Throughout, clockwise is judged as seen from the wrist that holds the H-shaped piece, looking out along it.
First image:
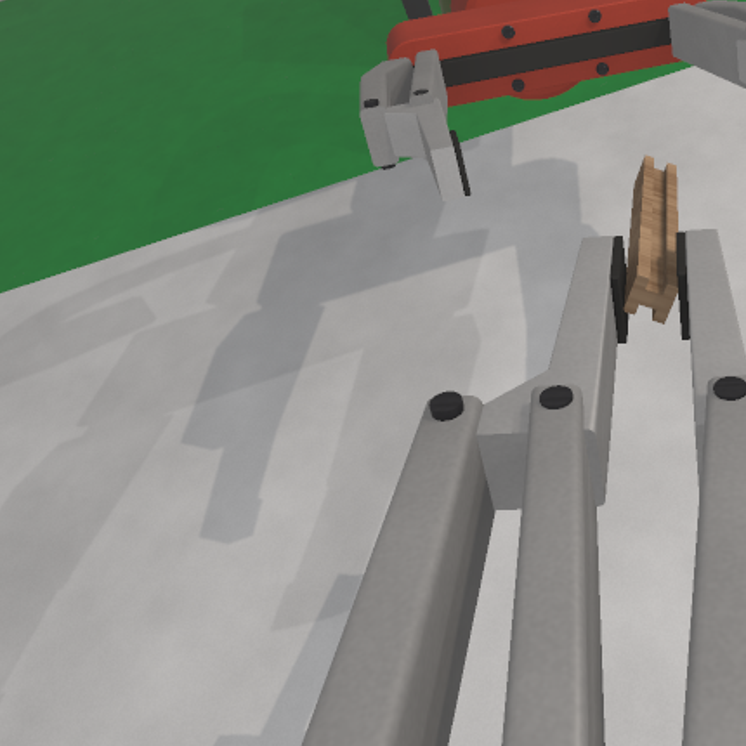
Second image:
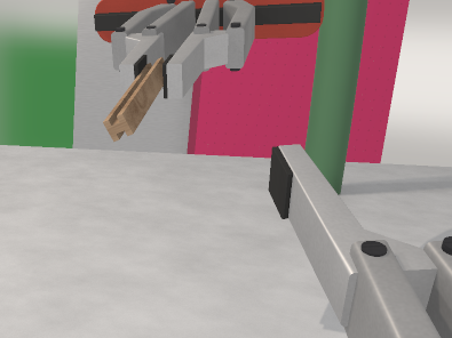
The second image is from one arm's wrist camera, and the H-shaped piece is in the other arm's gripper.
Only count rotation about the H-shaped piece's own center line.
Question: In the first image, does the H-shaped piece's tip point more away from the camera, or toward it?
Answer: Away
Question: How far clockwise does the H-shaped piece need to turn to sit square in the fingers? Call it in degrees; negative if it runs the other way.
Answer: -24
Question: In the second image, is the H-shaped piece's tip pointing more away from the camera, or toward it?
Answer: Toward
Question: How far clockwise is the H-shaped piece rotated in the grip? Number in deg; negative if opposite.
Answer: +24
